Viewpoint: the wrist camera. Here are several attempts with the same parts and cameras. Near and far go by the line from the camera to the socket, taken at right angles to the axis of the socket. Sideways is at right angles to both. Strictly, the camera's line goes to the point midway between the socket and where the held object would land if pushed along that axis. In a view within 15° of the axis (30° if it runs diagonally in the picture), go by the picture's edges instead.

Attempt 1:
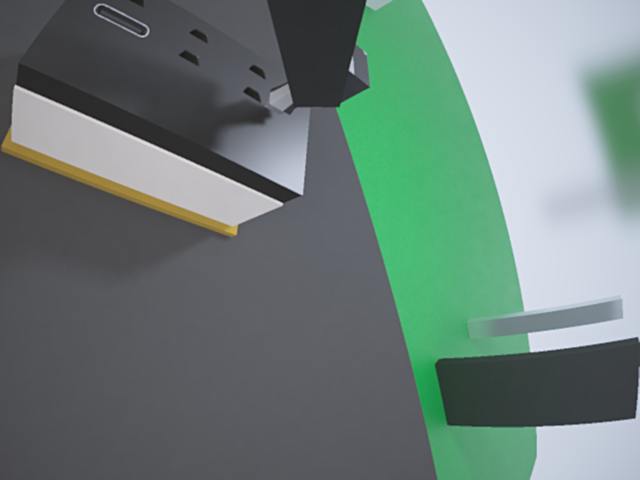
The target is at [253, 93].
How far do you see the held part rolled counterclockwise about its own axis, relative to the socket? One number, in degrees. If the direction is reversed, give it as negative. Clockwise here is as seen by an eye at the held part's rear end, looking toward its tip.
4
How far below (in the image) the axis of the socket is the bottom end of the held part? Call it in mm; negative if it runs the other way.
9.7
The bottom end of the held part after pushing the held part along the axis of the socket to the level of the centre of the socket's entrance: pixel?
[269, 109]

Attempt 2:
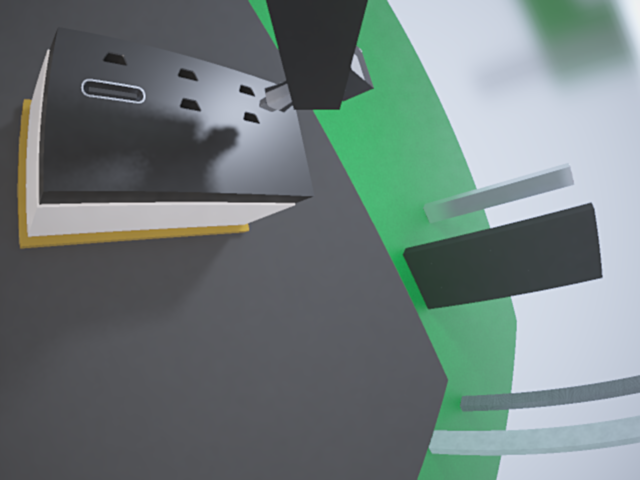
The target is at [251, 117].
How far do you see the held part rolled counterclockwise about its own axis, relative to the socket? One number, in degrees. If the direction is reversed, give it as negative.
0
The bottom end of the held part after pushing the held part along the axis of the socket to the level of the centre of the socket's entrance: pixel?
[247, 117]

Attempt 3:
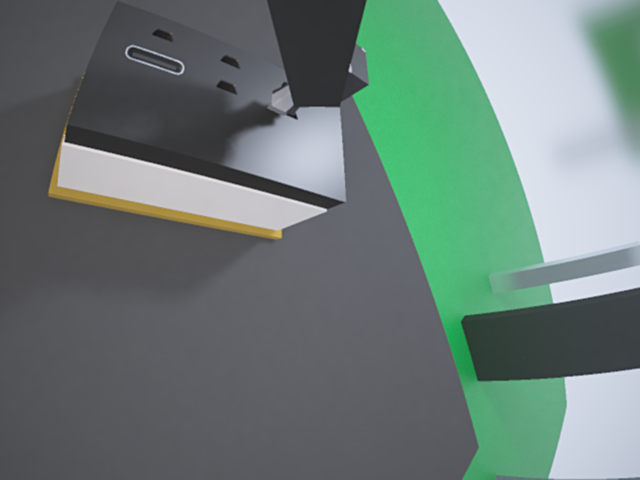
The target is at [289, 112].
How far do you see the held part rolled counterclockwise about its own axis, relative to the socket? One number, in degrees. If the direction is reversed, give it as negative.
-3
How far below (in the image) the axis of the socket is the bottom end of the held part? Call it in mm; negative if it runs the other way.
-4.8
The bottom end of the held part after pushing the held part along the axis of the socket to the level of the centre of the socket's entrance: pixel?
[274, 109]

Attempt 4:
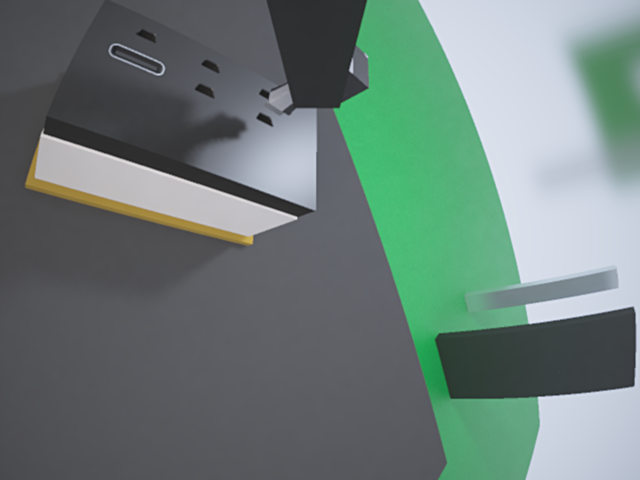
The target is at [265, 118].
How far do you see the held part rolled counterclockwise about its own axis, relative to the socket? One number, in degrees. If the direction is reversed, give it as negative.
-5
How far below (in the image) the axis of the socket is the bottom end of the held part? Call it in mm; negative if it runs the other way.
-2.2
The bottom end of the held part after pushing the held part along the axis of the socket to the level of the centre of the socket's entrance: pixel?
[257, 117]

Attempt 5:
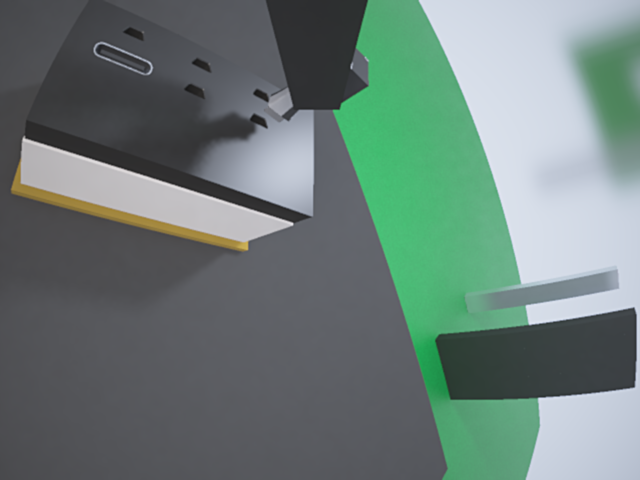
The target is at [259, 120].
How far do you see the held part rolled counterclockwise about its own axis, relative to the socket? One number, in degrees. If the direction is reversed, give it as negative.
-14
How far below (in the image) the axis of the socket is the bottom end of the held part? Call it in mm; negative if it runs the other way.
1.0
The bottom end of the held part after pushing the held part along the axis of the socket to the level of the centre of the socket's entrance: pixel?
[262, 120]

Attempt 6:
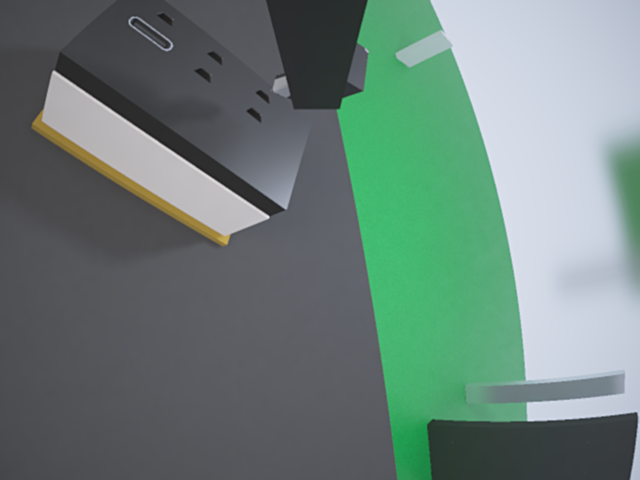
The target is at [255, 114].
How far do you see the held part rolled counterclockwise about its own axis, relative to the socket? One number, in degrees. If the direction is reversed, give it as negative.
18
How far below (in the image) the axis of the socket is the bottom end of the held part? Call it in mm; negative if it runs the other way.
-2.2
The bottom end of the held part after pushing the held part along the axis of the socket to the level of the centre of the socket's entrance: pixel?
[252, 110]

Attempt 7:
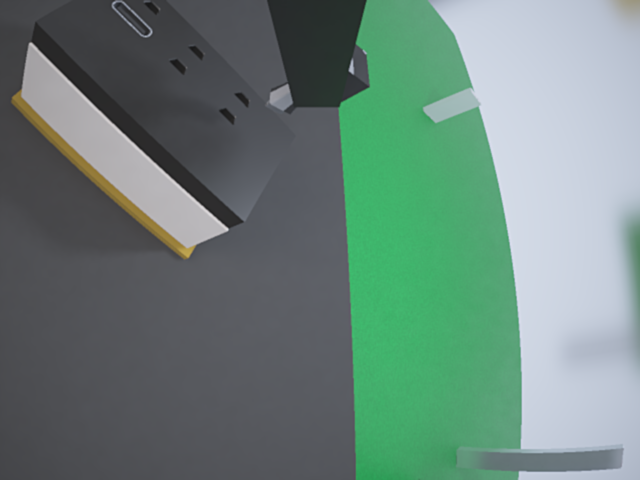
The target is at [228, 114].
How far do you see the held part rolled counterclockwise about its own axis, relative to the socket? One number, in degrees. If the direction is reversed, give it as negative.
26
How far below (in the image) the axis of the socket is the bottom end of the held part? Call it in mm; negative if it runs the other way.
9.0
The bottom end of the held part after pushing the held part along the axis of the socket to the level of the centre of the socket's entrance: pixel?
[250, 123]
